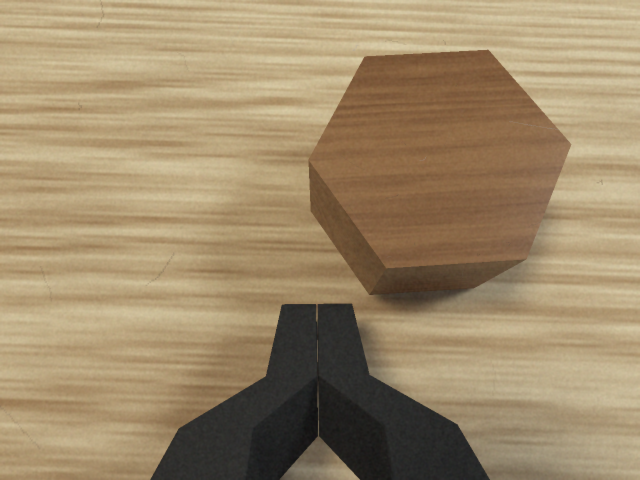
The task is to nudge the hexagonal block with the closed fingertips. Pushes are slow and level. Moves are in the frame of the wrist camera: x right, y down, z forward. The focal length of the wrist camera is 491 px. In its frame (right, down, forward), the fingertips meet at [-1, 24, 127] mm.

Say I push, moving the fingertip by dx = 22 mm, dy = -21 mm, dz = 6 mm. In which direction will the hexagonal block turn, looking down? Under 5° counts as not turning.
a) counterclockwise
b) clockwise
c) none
a

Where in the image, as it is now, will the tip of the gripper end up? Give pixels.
[397, 251]

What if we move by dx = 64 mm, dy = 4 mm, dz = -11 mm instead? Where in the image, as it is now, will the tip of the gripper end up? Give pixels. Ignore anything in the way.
[589, 360]

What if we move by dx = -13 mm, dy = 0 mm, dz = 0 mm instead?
[266, 333]

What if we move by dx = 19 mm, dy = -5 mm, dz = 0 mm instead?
[391, 313]
